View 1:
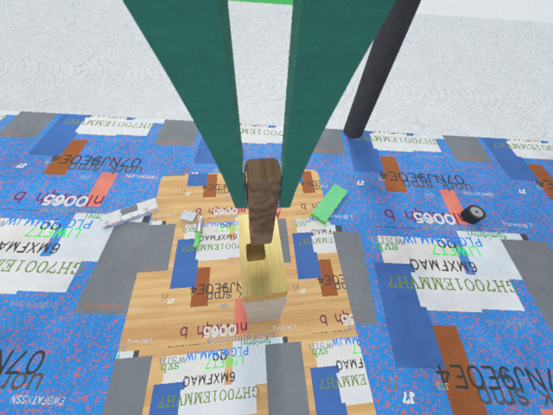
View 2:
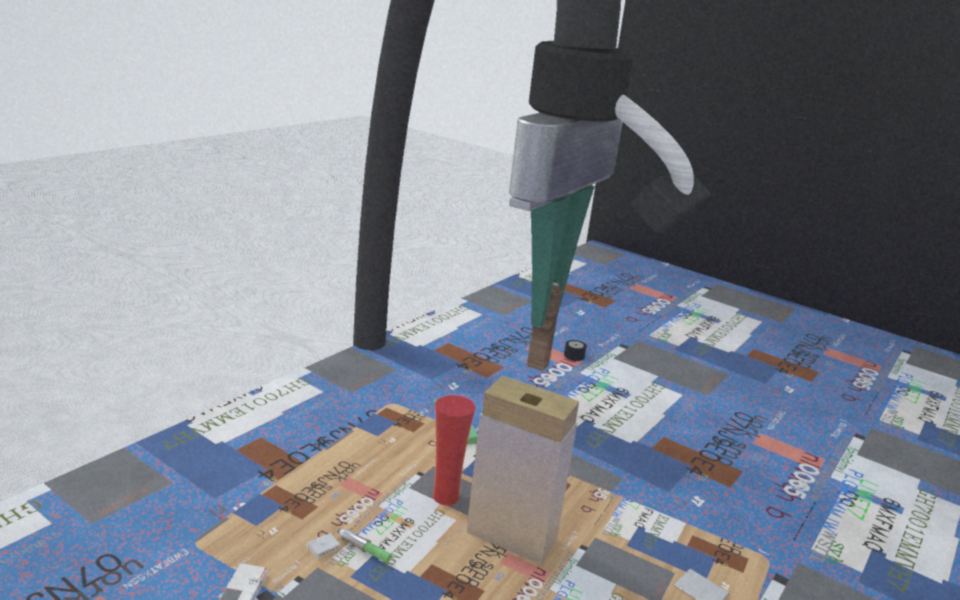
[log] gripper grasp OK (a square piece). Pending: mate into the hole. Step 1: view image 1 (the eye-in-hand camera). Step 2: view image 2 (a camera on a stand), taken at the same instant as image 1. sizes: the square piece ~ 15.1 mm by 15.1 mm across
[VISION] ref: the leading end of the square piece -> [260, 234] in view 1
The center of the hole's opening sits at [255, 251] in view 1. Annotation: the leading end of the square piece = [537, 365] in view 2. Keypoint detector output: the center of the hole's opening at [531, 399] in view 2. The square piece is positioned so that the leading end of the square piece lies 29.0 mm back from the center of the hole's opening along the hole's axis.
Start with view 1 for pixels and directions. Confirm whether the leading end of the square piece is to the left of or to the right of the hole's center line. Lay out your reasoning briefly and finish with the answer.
Leading end at [260, 234], hole at [255, 251]
Gap along the axis ≈ 29.0 mm
Pushed straight in, it lands at [260, 250]
Its miss has a component of 5.3 px right
Scale that way ≈ 1.25 px/mm
Offset = 5.3 / 1.25 = 4.2 mm
Answer: right
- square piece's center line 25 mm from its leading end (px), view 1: [261, 216]
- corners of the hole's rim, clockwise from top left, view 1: [245, 243], [264, 241], [266, 259], [246, 261]
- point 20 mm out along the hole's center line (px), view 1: [254, 241]
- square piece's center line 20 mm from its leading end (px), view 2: [541, 342]
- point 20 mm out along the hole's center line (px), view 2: [534, 377]
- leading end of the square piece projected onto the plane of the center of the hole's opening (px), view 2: [533, 397]
